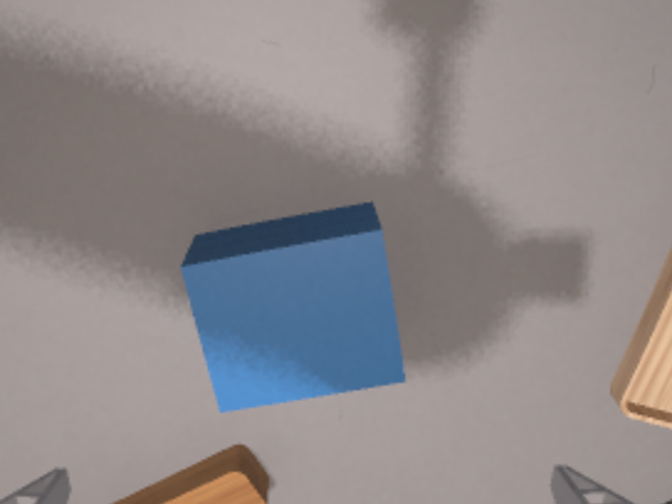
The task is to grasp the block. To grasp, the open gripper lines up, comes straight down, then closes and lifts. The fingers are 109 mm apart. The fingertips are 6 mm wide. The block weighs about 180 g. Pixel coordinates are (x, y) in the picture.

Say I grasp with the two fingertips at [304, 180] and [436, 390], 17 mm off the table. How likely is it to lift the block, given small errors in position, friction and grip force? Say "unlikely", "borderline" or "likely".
borderline
